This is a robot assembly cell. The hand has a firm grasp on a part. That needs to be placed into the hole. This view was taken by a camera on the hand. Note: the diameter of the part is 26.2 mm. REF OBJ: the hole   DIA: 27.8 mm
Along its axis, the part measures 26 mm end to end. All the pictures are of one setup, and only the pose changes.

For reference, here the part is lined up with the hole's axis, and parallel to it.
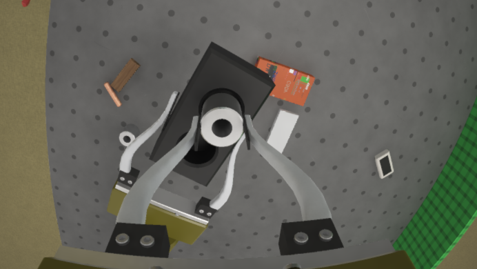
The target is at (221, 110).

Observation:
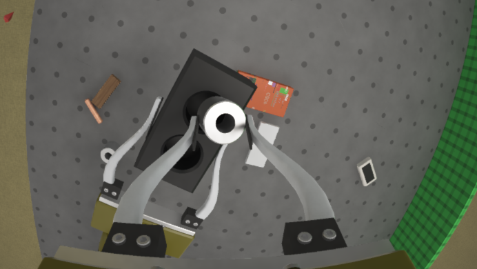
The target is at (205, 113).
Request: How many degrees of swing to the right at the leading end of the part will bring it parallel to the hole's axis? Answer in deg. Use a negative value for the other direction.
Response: +9

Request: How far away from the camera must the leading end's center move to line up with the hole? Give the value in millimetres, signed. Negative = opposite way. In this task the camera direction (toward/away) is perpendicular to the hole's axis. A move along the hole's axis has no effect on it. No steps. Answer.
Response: -2

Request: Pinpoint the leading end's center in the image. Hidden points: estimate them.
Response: (216, 115)

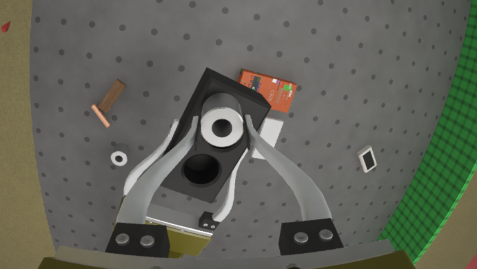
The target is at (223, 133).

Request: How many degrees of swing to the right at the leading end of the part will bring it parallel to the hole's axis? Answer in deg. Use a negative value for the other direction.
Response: -6

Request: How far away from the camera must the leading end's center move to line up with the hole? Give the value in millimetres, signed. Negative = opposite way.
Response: +20

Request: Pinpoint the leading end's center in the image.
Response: (221, 111)

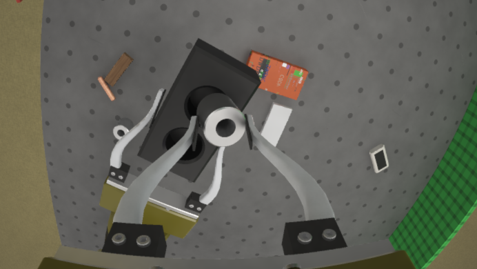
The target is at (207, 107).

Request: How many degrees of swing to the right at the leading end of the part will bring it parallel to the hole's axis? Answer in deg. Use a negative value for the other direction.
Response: +13

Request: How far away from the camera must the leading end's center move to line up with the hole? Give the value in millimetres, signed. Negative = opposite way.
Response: -1

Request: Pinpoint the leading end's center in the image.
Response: (215, 111)

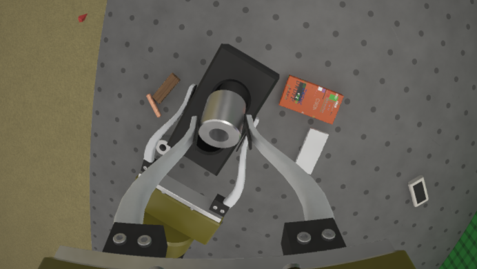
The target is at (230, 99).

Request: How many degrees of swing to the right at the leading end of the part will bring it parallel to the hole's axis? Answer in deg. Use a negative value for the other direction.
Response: -1

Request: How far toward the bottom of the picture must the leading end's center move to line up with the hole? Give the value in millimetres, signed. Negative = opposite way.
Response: +2

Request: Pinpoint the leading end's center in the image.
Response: (226, 104)

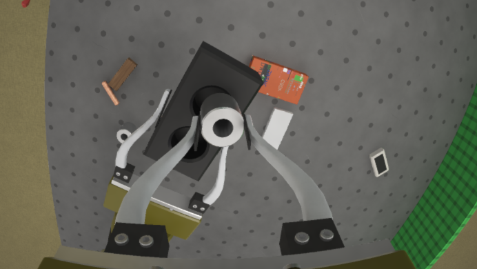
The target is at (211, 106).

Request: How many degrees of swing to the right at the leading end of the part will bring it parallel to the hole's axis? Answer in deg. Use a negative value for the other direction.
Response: +4

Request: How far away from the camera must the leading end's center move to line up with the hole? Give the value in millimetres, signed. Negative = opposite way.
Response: +1

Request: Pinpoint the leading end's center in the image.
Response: (219, 111)

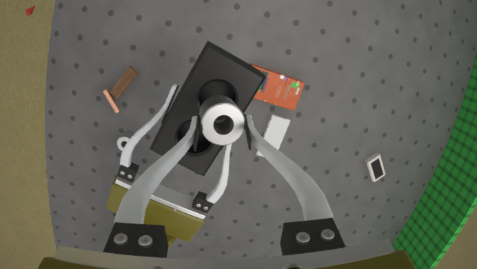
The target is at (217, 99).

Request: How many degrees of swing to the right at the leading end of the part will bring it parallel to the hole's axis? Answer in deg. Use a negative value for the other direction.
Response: +5

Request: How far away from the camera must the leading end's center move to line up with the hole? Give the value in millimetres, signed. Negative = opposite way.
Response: -4

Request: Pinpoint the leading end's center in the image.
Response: (218, 114)

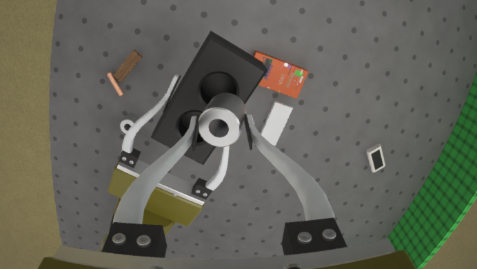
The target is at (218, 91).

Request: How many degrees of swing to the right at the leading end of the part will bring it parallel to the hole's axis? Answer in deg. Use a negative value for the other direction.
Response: -12

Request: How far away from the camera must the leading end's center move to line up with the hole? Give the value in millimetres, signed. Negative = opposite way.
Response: -6

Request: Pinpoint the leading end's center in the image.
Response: (227, 111)
